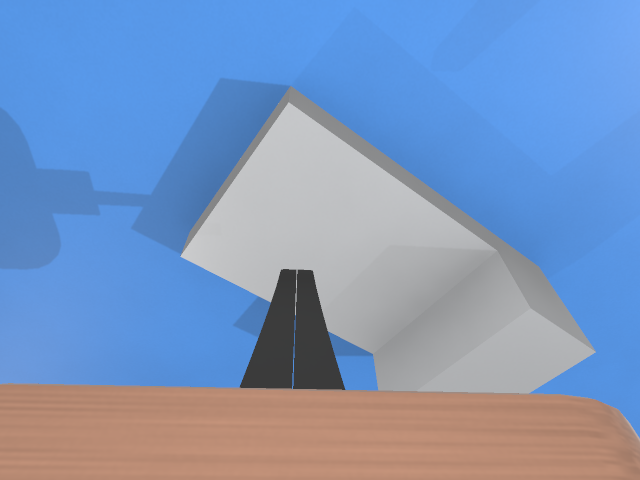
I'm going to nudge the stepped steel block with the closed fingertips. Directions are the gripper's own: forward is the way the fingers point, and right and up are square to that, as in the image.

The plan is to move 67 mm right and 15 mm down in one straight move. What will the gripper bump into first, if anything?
The stepped steel block

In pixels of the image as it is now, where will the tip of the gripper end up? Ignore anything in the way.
(533, 323)

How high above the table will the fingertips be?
31 mm

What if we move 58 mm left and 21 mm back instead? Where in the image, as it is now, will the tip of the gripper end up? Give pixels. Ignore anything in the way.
(17, 330)

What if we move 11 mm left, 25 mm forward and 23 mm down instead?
(263, 277)

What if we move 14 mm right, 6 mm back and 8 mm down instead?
(348, 315)

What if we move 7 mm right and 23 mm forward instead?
(323, 225)

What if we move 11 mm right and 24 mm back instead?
(345, 347)
